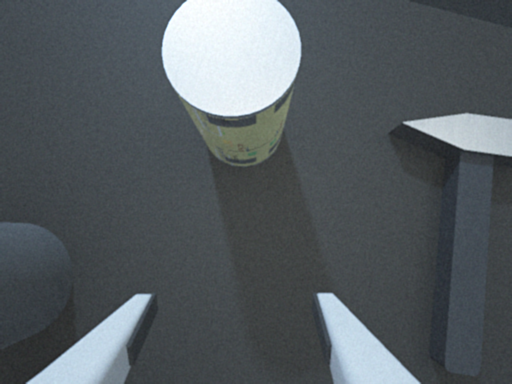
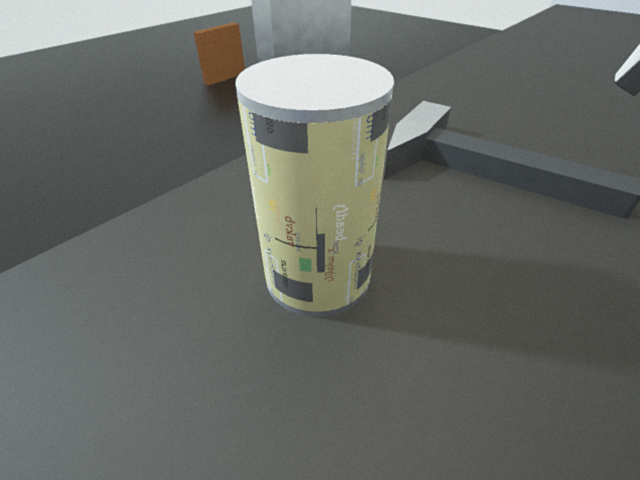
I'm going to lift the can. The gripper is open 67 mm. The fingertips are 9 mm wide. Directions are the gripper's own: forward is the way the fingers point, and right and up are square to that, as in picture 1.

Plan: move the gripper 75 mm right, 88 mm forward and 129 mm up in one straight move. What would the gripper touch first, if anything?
The can
